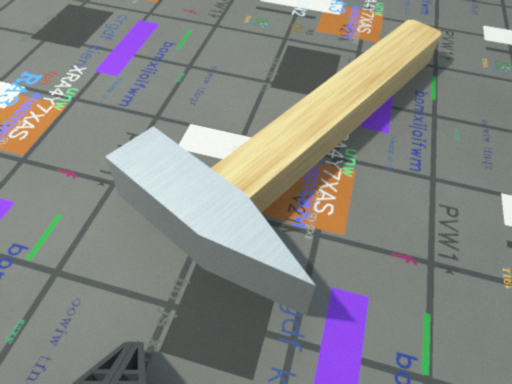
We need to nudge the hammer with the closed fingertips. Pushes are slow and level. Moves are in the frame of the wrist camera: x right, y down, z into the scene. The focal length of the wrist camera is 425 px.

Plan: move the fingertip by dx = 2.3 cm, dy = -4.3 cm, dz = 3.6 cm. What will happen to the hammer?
It slides along with almost no turn.
